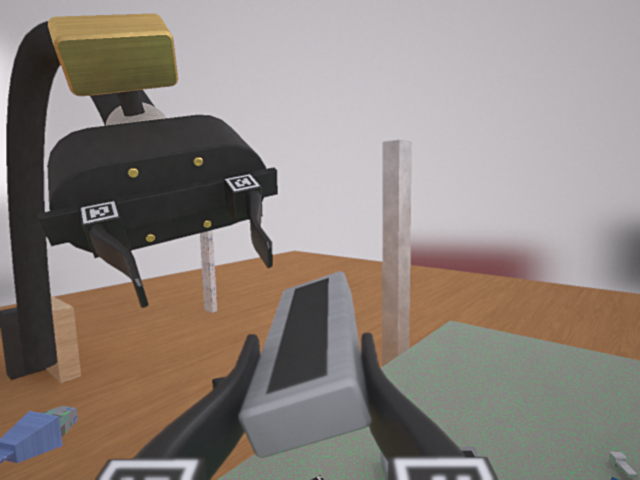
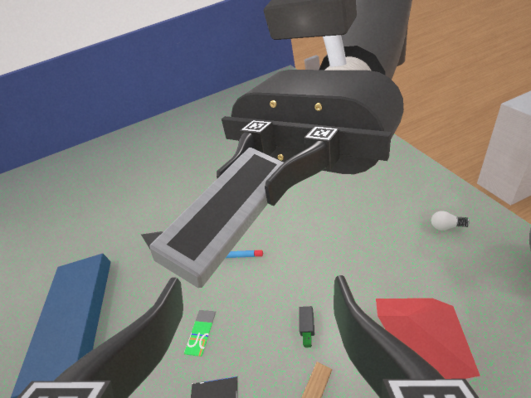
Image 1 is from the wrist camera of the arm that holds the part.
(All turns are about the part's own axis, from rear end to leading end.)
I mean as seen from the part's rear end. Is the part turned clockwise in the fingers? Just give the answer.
No
